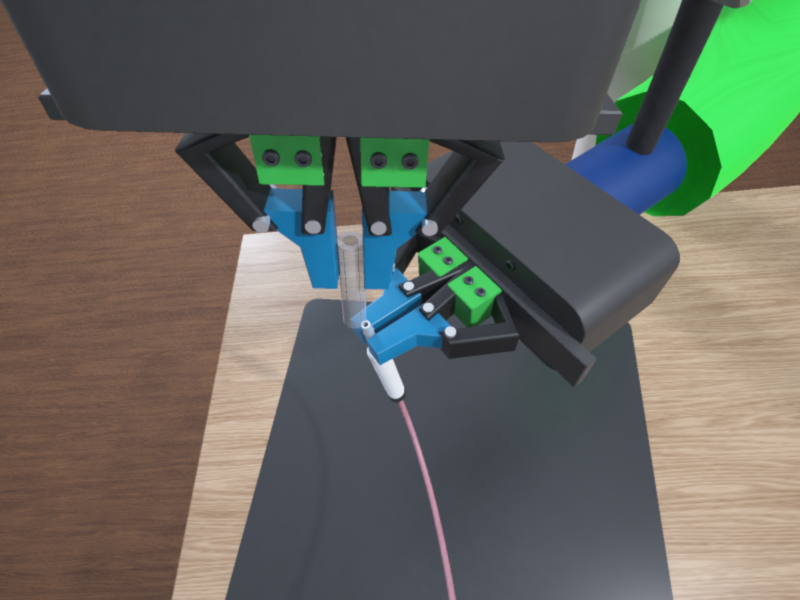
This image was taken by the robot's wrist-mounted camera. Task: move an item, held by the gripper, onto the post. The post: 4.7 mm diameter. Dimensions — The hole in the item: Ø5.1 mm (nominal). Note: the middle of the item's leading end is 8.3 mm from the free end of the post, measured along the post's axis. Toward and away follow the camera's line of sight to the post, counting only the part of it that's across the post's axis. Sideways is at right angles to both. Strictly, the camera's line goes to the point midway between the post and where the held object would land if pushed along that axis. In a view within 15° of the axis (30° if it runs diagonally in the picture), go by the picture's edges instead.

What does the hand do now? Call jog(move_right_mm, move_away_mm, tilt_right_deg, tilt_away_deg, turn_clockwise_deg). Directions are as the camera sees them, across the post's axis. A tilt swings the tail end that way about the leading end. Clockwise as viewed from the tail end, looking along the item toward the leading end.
jog(3.2, 0.8, -14, -7, 0)
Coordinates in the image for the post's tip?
[365, 324]
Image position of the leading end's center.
[354, 320]
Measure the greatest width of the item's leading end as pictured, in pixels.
23
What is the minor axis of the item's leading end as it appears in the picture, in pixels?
17
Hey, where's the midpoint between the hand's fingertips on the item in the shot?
[351, 277]
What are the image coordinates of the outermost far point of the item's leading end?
[350, 312]
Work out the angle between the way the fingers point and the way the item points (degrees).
0
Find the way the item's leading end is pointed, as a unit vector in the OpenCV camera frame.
[-0.04, 0.67, 0.74]
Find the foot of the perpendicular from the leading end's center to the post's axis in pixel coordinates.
[361, 315]
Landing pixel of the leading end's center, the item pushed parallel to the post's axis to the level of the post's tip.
[359, 329]
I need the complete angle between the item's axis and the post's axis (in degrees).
16
